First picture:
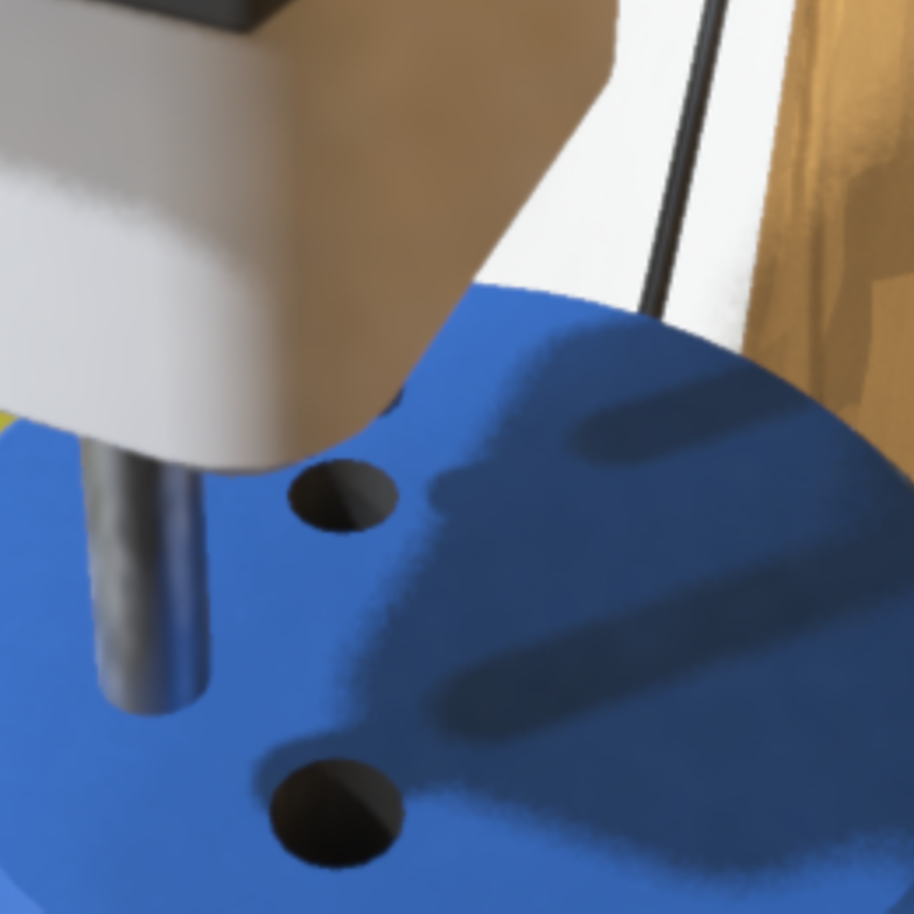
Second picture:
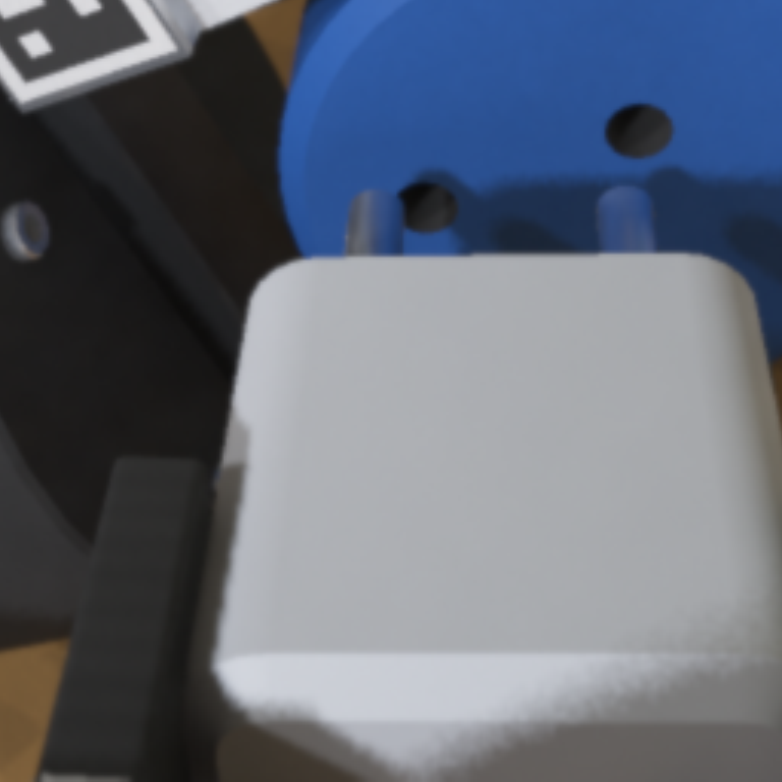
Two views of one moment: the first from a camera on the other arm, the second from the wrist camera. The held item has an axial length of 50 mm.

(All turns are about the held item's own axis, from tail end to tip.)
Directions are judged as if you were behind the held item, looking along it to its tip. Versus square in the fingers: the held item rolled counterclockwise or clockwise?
counterclockwise
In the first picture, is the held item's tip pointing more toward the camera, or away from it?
away
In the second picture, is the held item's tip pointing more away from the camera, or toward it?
away
